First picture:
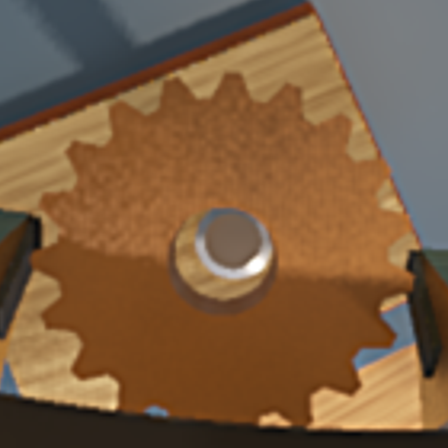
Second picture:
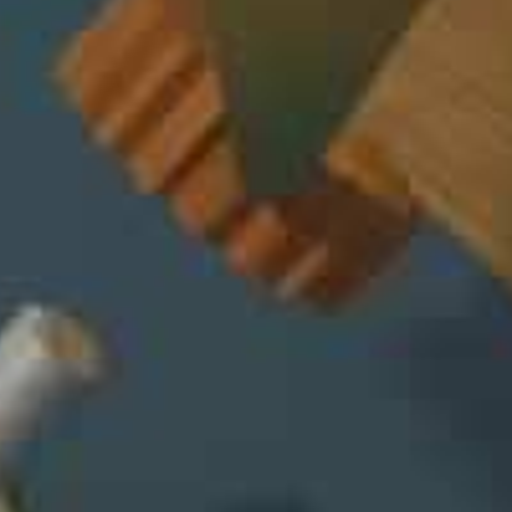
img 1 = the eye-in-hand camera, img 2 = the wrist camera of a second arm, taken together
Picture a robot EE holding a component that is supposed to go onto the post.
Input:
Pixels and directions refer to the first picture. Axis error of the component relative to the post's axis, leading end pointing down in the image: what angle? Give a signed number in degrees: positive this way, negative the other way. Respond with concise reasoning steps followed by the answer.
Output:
Leading end at (223, 251)
10 mm back along its center line: (222, 257)
If it were straight, that would be at (218, 257)
The difference has a component of 0.5 px down in the image
At about 7.87 px/mm, that's 0.5 / 7.87 = 0.1 mm
Its tail end leans asin(0.1 / 10) = 1° that way, so its leading end points up in the image
=> -1

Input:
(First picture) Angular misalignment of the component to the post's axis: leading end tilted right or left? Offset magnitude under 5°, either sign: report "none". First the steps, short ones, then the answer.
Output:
Leading end at (223, 251)
10 mm back along its center line: (222, 257)
If it were straight, that would be at (218, 257)
The difference has a component of 4.3 px right
At about 8.05 px/mm, that's 4.3 / 8.05 = 0.5 mm
Its tail end leans asin(0.5 / 10) = 3° that way, so its leading end points left
=> none

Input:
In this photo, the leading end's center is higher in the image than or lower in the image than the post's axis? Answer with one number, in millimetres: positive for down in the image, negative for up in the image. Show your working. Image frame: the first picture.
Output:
Leading end at (223, 251), post at (233, 241)
Gap along the axis ≈ 25.1 mm
Pushed straight on, it lands at (232, 240)
Its miss has a component of 0.5 px up in the image
Scale that way ≈ 5.93 px/mm
Offset = 0.5 / 5.93 = 0.1 mm
=> -0.1
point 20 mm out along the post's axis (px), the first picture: (226, 249)
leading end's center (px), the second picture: (199, 183)
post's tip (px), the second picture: (70, 332)
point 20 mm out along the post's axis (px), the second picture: (172, 213)
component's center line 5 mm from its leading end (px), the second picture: (225, 153)
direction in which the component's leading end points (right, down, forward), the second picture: [-0.62, 0.76, 0.19]
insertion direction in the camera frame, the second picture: [-0.63, 0.77, 0.13]
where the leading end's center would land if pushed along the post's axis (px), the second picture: (71, 332)
